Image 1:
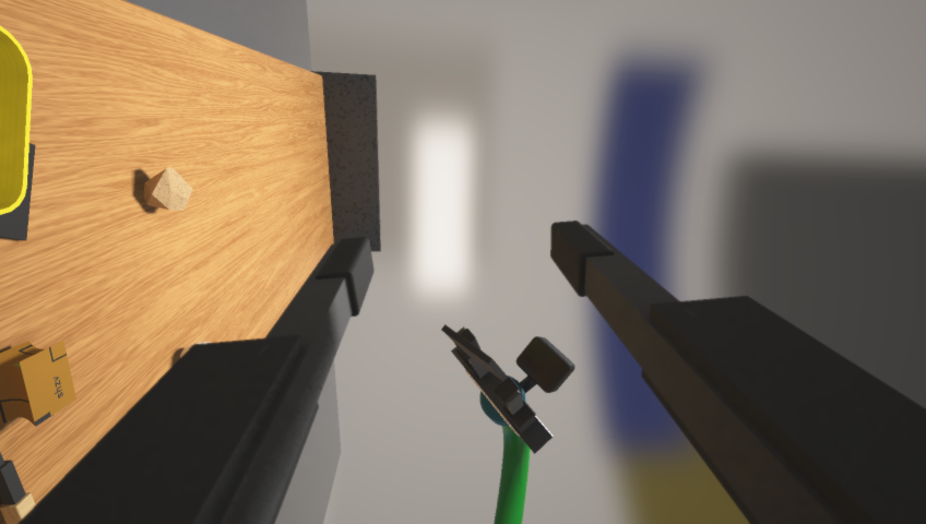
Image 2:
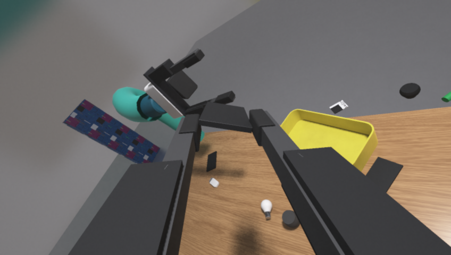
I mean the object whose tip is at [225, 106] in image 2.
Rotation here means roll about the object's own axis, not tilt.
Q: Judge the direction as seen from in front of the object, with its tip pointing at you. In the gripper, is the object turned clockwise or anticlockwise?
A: Anticlockwise
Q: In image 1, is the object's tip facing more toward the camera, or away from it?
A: Toward
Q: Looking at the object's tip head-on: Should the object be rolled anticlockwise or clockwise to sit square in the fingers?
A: Clockwise
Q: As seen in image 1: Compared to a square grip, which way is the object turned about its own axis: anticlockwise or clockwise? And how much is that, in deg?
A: Anticlockwise, 13 degrees
